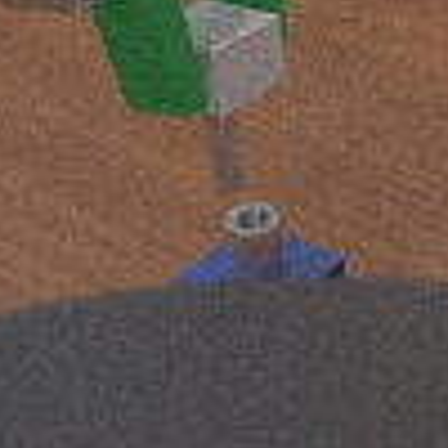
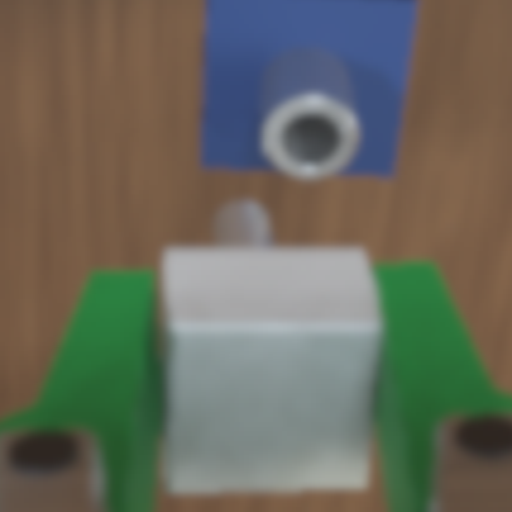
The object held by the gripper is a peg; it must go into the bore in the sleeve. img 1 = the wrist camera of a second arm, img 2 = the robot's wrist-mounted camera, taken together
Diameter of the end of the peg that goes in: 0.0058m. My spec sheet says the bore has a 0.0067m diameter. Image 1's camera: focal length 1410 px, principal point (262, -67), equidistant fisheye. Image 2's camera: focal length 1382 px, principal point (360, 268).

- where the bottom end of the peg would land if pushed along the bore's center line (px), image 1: (238, 243)
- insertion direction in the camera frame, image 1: [0.10, 0.90, 0.42]
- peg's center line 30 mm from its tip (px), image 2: (271, 399)
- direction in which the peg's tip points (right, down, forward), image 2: [-0.16, -0.51, 0.84]
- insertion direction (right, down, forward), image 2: [-0.08, -0.57, 0.82]
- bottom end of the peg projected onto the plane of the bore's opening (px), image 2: (240, 161)
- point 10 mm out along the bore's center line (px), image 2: (315, 188)
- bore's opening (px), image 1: (252, 217)
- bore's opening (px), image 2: (310, 140)
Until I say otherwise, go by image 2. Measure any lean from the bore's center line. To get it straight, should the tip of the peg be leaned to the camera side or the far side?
Lean it 4° to the camera side.
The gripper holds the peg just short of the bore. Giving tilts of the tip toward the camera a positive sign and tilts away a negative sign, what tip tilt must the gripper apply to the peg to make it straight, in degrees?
+4°
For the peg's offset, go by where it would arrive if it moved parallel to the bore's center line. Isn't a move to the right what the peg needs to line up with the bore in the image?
Yes
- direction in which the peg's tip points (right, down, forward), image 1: [0.11, 0.94, 0.32]
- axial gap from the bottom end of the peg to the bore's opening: 12.7 mm
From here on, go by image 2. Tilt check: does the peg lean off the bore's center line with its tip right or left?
left
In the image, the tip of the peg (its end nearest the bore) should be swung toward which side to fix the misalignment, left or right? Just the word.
right
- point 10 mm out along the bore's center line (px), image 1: (246, 173)
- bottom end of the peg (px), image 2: (240, 225)
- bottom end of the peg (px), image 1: (230, 186)
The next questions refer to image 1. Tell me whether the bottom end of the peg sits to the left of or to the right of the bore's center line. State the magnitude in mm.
left, 3.2 mm
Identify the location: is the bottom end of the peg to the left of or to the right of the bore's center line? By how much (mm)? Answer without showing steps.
left, 3.2 mm
